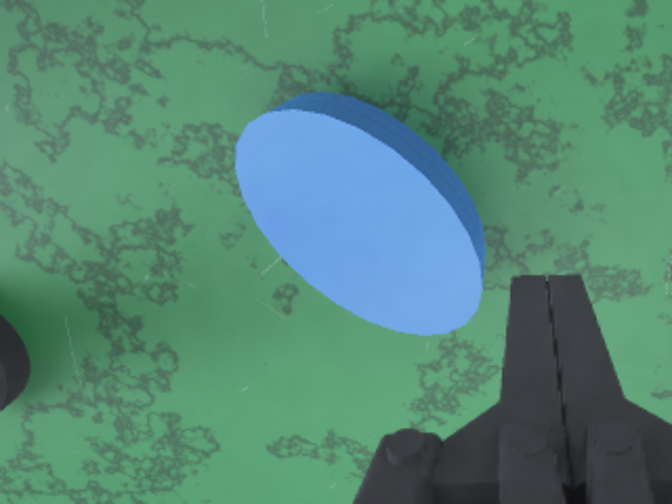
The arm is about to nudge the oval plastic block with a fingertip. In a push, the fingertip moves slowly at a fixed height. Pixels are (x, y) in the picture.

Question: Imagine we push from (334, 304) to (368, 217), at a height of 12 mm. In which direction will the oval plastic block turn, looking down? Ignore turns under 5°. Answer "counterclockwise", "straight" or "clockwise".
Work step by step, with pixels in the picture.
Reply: In the picture, it goes mostly up.
The center of mass is at (373, 213). Projected to the push's height, it's at (376, 207).
The push's line passes through the center of mass.
Pushing up, through the center of mass, slides it with almost no turn.
Answer: straight
